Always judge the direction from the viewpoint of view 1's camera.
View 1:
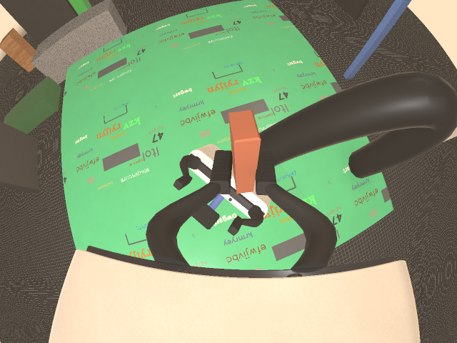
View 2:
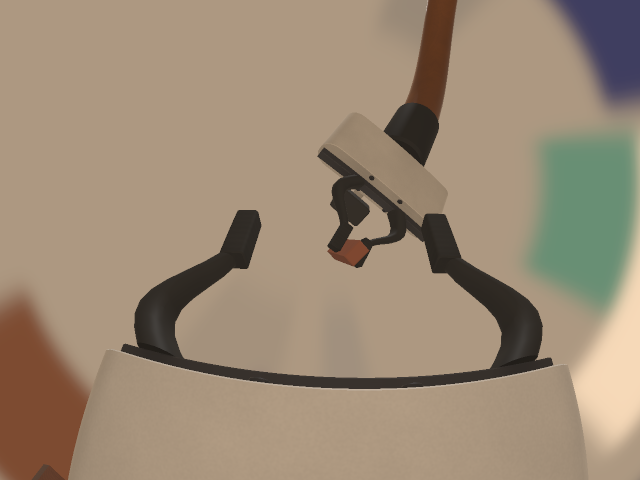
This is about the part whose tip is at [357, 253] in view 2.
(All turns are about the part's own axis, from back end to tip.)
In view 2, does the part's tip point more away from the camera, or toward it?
toward

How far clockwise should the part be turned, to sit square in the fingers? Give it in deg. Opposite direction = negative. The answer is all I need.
10
